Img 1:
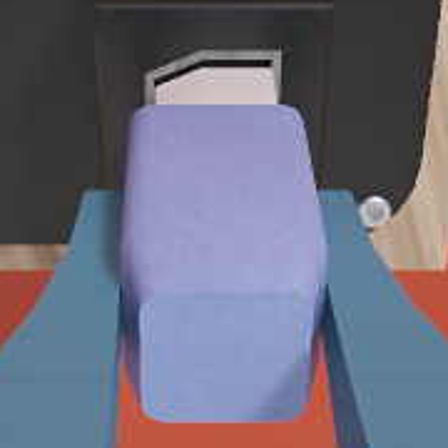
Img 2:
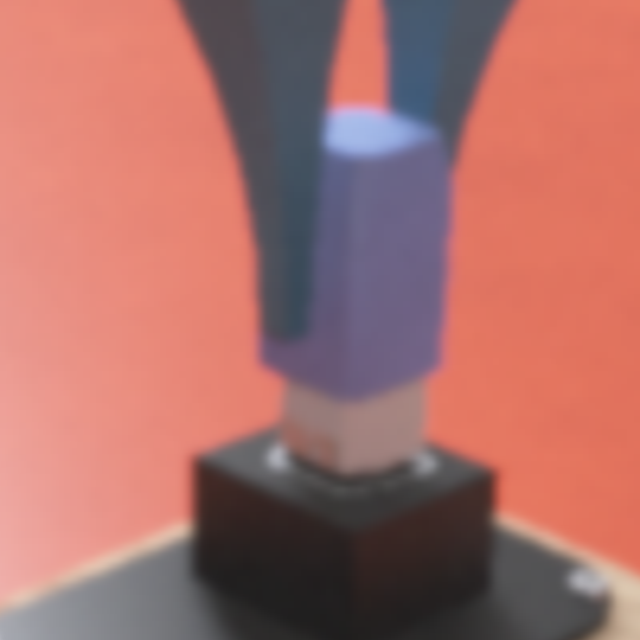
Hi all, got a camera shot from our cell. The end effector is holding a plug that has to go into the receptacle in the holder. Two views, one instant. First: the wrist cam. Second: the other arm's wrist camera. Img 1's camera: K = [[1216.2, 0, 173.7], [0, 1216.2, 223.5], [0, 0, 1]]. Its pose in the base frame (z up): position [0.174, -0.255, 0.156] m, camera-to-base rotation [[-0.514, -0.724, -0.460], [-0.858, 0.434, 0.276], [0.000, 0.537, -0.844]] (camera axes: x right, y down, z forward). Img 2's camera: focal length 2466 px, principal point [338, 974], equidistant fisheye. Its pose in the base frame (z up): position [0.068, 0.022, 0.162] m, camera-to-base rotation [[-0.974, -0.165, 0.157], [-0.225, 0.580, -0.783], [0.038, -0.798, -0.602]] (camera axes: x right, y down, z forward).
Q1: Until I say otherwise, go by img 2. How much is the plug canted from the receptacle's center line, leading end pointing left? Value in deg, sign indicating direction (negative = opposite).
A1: 0
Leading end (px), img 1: [212, 128]
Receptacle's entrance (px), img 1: [212, 122]
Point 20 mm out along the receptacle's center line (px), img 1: [217, 224]
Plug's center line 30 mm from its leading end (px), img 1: [221, 299]
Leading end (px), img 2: [345, 446]
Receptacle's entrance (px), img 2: [345, 458]
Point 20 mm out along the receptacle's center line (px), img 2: [352, 295]
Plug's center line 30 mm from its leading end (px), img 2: [357, 198]
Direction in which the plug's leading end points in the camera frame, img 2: [-0.04, 0.79, 0.61]
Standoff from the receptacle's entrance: 1.5 mm
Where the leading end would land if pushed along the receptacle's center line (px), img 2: [344, 458]
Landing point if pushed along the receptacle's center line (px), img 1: [211, 121]
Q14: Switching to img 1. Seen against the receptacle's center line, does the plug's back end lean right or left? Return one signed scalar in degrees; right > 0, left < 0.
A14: 0
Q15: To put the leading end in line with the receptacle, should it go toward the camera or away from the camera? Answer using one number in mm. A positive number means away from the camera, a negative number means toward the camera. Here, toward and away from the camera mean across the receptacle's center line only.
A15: 0.1
